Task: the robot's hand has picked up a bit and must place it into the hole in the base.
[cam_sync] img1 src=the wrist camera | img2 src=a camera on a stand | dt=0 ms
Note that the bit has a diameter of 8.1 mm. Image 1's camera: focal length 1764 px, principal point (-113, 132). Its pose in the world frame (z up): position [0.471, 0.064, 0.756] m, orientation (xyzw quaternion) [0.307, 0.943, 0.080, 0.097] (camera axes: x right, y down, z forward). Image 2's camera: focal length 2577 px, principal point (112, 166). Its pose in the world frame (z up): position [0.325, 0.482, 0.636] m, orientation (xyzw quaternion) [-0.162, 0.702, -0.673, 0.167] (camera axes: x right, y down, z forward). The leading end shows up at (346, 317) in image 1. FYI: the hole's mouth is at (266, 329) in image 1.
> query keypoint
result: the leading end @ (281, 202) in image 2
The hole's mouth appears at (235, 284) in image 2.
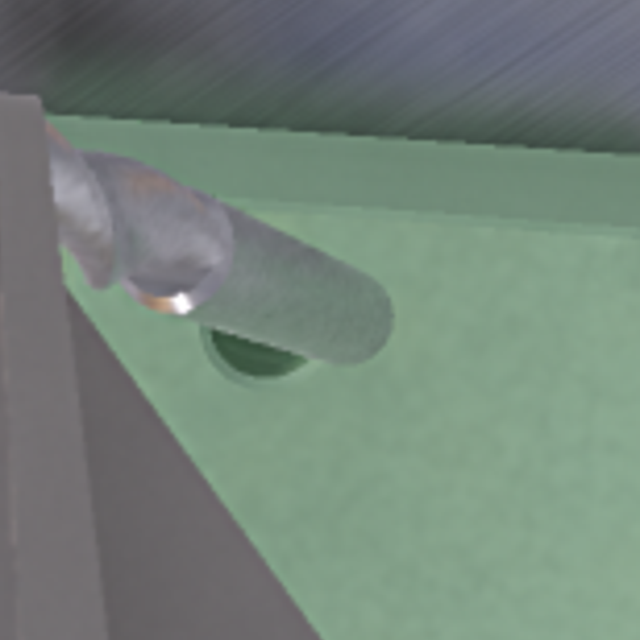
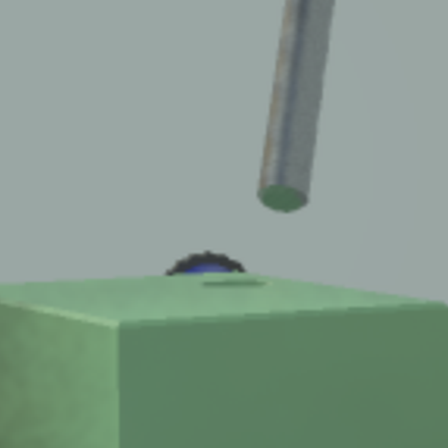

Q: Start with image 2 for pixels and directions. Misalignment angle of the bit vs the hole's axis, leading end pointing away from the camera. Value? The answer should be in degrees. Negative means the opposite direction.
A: -31
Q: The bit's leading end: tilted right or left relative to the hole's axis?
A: Left
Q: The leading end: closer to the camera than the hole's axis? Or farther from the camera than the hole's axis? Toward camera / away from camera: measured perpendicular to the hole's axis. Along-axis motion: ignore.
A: Closer
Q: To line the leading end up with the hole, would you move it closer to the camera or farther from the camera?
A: Farther
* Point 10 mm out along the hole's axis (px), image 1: (275, 366)
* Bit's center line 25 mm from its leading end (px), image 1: (249, 279)
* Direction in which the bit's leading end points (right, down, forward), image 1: [0.49, 0.20, 0.85]
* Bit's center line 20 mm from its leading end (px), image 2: (297, 92)
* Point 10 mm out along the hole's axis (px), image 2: (234, 220)
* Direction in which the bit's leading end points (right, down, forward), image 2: [-0.15, 0.87, -0.47]
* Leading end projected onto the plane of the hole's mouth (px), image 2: (283, 284)
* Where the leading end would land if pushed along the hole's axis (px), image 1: (329, 272)
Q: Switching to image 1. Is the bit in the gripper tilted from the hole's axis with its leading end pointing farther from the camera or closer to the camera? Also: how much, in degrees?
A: 29° farther
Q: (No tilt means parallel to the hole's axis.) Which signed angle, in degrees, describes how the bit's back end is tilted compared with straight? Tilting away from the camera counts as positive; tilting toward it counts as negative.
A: -29°
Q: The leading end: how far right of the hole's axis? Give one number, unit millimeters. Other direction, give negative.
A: 6.7
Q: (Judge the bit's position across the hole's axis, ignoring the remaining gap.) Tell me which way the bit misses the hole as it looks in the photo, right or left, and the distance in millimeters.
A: Right, 6.7 millimeters
